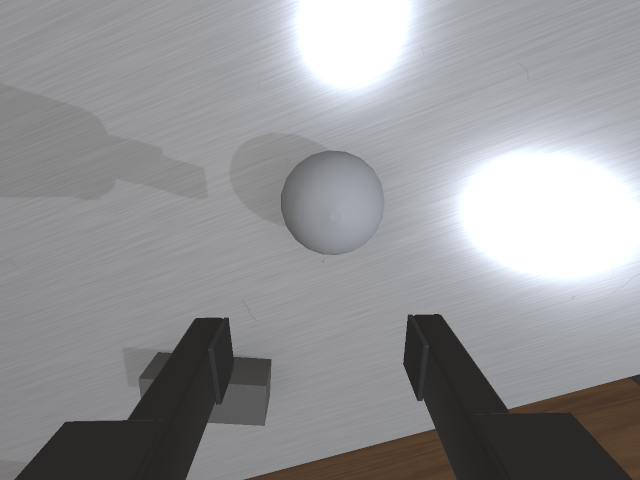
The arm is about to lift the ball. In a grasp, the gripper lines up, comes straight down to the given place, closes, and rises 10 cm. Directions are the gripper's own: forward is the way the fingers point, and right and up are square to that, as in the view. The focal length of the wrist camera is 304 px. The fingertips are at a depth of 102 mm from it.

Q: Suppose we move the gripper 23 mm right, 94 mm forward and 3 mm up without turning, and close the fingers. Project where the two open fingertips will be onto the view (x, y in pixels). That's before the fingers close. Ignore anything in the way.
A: (307, 242) and (400, 241)

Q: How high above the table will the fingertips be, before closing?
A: 35 mm

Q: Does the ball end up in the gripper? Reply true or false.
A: false
